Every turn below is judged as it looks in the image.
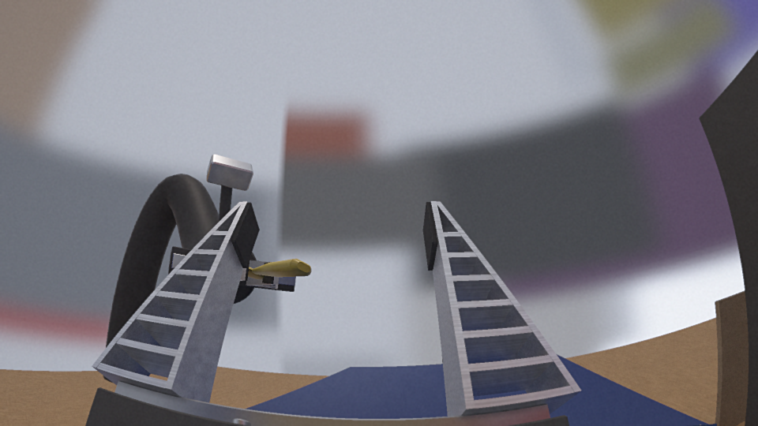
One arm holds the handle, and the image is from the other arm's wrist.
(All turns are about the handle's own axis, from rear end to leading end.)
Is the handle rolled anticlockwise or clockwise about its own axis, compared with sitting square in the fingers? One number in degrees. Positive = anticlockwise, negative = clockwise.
-18
